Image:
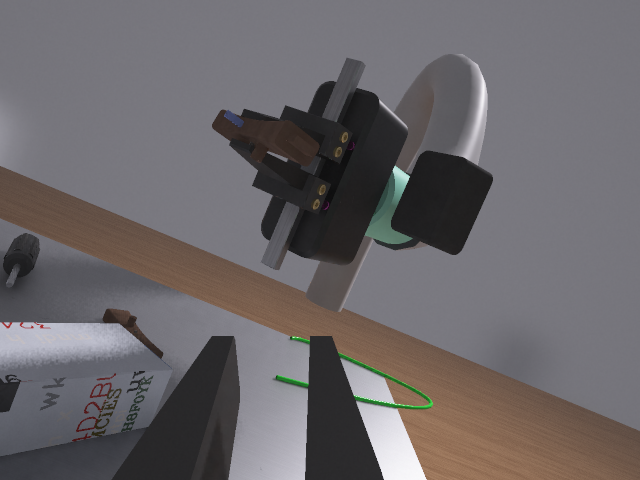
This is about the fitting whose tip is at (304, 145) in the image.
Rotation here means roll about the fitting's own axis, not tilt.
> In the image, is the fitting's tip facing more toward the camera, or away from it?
toward
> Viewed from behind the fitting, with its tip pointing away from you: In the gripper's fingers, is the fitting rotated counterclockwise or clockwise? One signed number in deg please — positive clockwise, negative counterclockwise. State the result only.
-10
